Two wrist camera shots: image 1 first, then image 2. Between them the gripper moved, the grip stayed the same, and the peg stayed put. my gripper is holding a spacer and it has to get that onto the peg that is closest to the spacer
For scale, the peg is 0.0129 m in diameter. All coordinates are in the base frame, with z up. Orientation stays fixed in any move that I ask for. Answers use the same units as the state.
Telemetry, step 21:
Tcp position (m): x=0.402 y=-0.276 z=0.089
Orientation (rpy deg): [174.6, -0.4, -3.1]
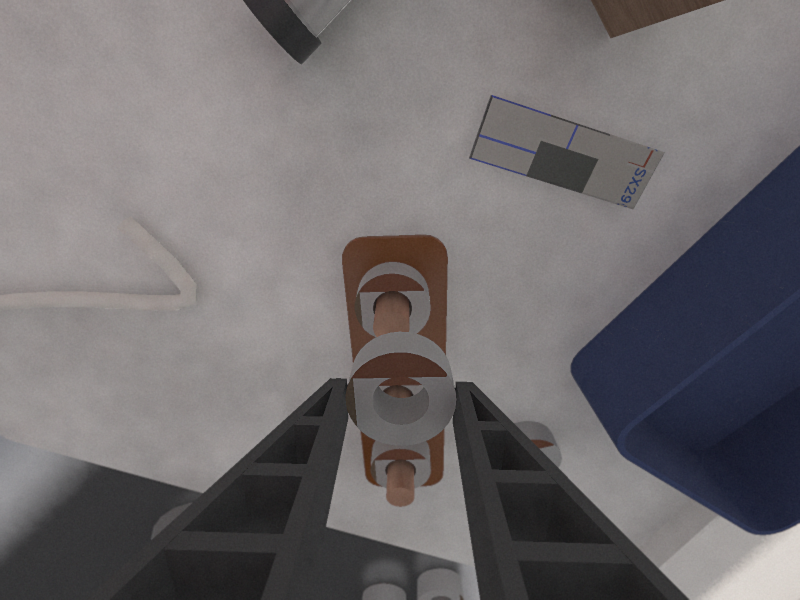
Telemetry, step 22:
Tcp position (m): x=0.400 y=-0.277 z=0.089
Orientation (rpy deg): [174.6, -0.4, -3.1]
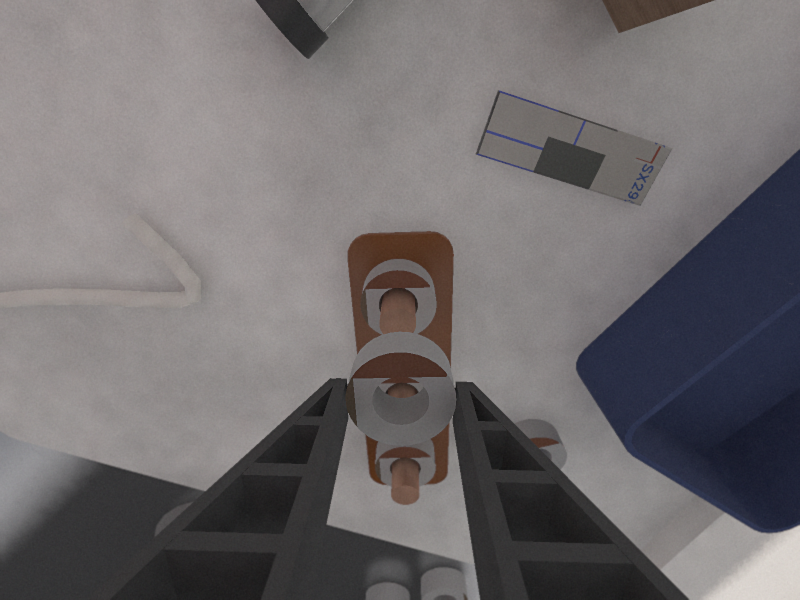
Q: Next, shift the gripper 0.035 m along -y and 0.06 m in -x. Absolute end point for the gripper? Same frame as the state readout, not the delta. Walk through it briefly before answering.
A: Now at x=0.400 y=-0.277 z=0.089
Move by x=-0.060 y=-0.035 z=0.000
x: 0.400 - 0.060 = 0.340
y: -0.277 - 0.035 = -0.312
z: 0.089 + 0.000 = 0.089
So: x=0.340 y=-0.312 z=0.089

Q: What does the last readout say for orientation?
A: [174.6, -0.4, -3.1]
